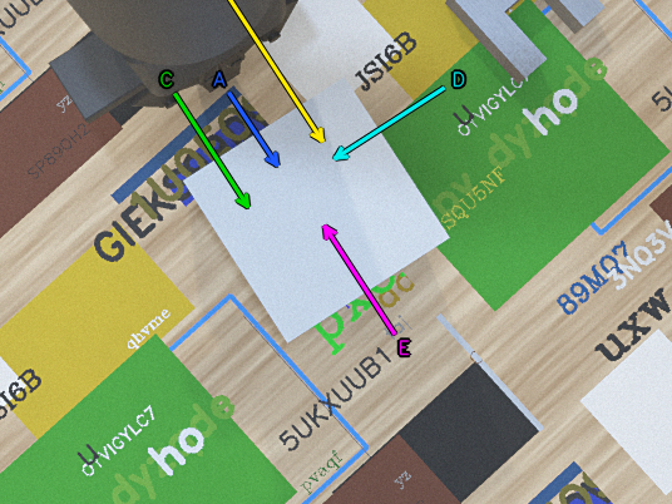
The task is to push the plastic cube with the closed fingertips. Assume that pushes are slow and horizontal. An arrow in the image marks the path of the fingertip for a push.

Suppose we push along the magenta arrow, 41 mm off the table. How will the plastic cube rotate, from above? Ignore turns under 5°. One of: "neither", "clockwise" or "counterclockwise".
neither
